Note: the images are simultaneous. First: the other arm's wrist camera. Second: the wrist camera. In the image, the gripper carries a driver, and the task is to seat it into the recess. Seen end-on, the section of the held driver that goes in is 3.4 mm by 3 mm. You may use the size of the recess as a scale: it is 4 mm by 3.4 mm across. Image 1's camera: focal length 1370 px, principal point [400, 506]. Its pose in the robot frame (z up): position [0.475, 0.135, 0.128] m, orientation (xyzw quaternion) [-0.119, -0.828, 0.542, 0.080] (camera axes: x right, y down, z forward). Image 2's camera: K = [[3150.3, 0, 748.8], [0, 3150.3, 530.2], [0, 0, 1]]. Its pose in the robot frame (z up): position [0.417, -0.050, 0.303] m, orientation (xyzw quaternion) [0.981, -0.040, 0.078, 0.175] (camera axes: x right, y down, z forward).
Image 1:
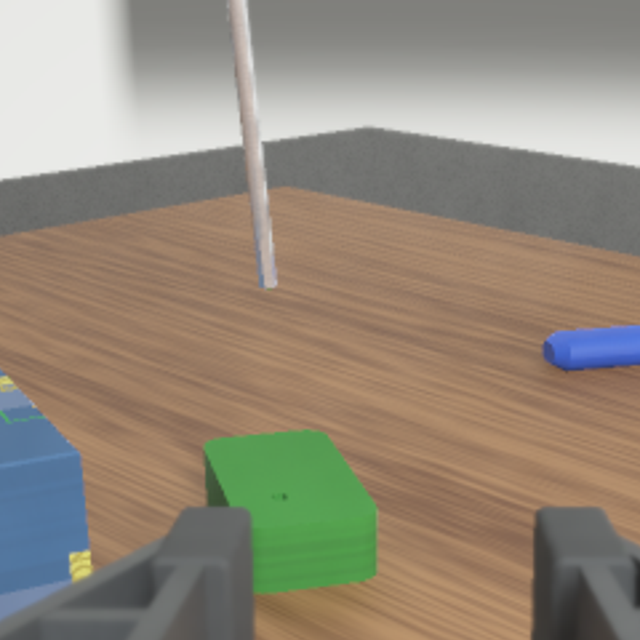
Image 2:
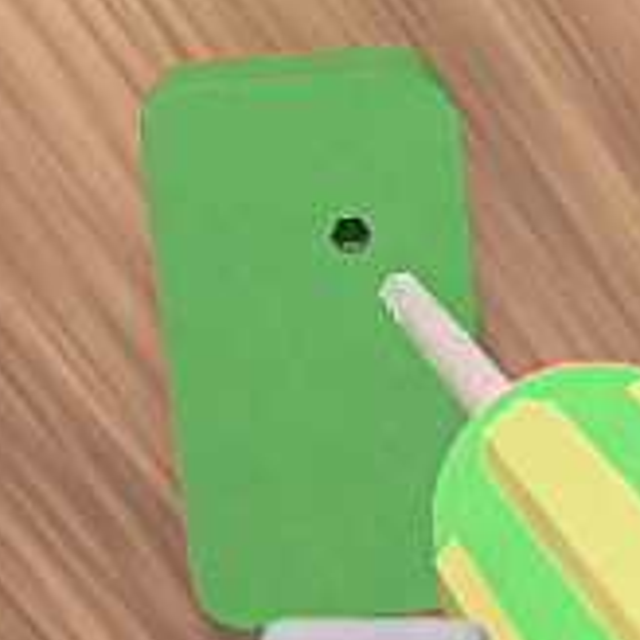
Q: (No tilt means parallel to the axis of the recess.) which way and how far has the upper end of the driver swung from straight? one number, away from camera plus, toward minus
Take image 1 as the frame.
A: -6°
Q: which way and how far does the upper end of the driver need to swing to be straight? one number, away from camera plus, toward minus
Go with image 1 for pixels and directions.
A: +6°
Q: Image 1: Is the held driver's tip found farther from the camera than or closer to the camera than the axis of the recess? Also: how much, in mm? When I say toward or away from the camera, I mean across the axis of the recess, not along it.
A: 8 mm closer
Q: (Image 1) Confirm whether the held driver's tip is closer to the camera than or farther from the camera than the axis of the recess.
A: closer
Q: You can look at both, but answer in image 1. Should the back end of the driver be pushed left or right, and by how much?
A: Right, 4°
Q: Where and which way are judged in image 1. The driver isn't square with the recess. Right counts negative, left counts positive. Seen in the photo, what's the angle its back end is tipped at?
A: 4°
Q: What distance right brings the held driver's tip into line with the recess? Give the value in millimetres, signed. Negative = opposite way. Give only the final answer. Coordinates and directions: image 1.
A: 1
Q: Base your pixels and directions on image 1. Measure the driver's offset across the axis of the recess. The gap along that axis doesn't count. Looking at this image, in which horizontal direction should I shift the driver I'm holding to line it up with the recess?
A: To the right.
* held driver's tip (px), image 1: [268, 286]
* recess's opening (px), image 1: [279, 497]
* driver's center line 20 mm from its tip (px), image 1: [256, 183]
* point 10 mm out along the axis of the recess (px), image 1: [278, 452]
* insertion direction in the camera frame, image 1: [0.00, 0.92, 0.40]
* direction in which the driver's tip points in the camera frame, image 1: [0.06, 0.87, 0.50]
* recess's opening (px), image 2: [350, 235]
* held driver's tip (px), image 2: [400, 292]
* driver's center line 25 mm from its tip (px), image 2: [451, 353]
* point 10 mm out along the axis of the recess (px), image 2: [356, 263]
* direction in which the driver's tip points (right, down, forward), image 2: [-0.25, -0.25, 0.94]
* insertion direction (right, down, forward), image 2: [-0.17, -0.34, 0.93]
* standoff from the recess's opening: 47 mm
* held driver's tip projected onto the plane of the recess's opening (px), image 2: [367, 156]
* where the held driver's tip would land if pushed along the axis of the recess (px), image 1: [276, 511]
